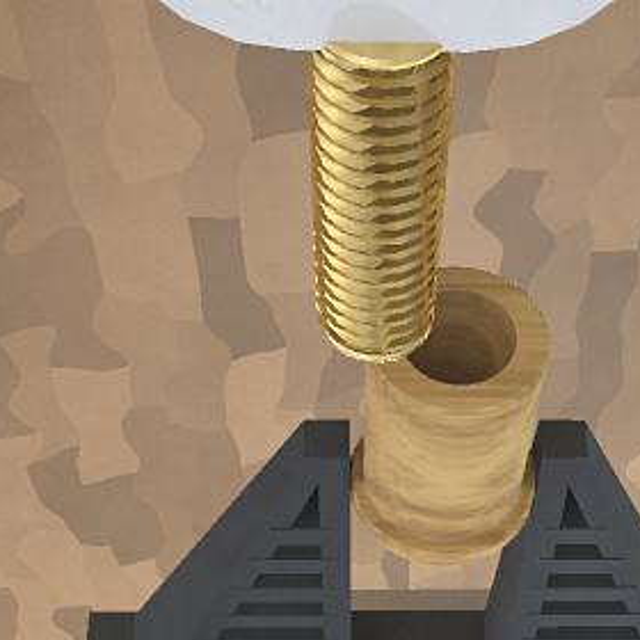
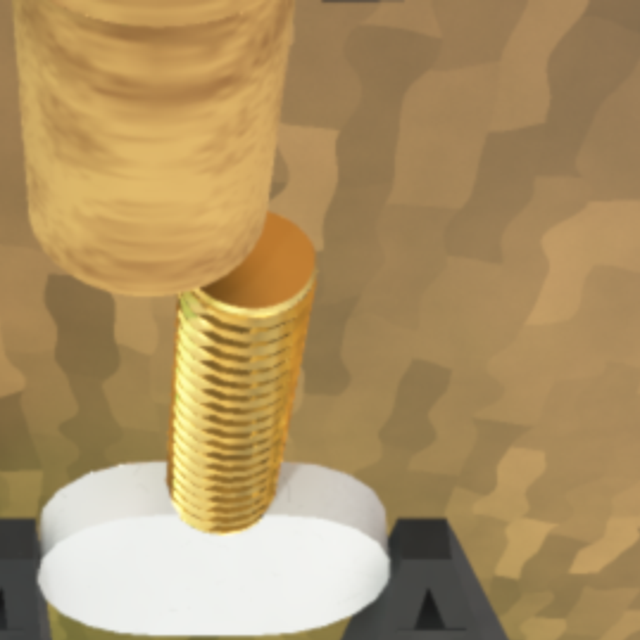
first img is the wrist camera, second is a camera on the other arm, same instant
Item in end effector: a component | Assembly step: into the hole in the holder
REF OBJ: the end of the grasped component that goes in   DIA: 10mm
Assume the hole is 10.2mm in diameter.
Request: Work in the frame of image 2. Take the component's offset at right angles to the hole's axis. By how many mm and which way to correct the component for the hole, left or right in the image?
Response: 7 mm left
